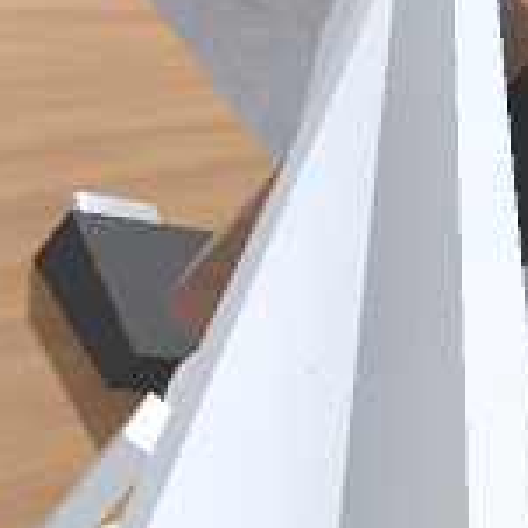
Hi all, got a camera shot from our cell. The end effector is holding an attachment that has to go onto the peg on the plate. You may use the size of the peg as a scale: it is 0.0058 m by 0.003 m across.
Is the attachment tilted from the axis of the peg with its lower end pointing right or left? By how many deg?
left, 3°
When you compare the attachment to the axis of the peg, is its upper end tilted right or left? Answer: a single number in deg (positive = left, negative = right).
-3
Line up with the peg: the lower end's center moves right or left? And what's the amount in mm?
right, 1.3 mm
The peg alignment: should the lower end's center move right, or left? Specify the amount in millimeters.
right, 1.3 mm
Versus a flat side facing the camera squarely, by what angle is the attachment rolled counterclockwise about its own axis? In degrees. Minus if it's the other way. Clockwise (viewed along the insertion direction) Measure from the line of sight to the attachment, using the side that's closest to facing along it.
5
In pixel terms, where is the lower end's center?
(228, 308)
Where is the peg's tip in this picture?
(153, 424)
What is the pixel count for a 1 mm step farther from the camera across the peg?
8.6
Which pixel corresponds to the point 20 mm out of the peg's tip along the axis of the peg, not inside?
(302, 249)
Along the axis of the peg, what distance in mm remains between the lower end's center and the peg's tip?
12.2 mm
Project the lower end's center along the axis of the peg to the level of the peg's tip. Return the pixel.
(139, 413)
